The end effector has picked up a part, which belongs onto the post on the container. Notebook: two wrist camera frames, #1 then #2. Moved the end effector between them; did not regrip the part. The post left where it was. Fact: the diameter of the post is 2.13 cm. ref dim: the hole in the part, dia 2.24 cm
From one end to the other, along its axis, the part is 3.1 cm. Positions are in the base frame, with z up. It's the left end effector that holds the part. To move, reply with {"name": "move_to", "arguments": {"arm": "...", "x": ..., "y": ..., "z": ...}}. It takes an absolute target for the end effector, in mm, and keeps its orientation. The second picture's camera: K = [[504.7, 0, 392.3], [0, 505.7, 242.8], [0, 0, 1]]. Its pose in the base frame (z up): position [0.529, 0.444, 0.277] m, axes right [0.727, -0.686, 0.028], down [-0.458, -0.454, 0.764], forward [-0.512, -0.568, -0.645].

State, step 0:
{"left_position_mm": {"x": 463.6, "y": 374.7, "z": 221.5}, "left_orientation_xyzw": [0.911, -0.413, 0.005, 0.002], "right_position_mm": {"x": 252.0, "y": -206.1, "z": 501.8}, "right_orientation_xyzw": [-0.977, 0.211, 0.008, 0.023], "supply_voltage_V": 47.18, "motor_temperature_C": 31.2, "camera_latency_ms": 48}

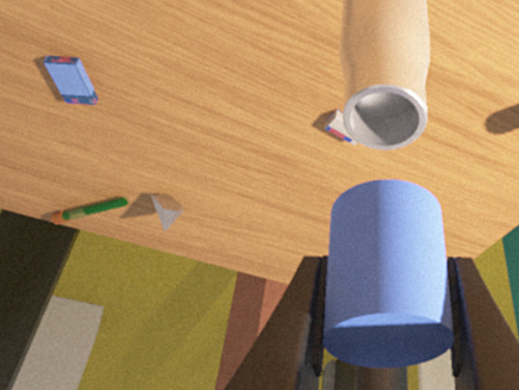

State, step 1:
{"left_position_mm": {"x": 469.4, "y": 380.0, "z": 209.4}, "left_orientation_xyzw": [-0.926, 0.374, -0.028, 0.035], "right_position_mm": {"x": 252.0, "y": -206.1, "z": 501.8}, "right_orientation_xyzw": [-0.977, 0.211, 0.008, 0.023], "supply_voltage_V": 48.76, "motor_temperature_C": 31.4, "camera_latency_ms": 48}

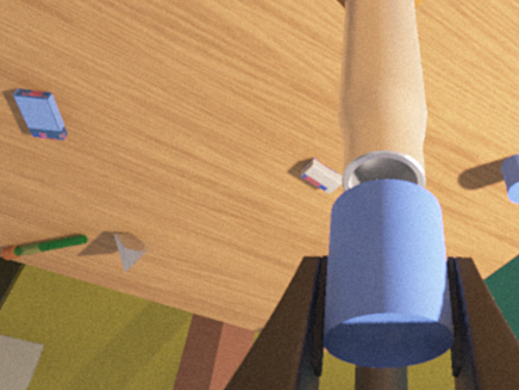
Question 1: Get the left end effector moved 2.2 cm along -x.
{"name": "move_to", "arguments": {"arm": "left", "x": 447.4, "y": 380.0, "z": 209.4}}
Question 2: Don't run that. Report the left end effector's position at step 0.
{"x": 463.6, "y": 374.7, "z": 221.5}
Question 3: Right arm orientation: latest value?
[-0.977, 0.211, 0.008, 0.023]
